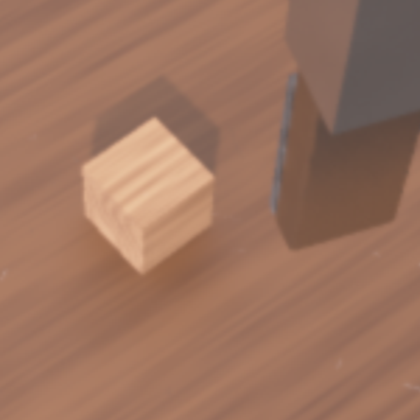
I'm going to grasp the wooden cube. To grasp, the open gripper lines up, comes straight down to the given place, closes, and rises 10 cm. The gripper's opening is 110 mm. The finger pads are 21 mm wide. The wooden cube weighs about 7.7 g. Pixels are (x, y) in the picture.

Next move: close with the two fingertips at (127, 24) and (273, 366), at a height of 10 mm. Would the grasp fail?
No.
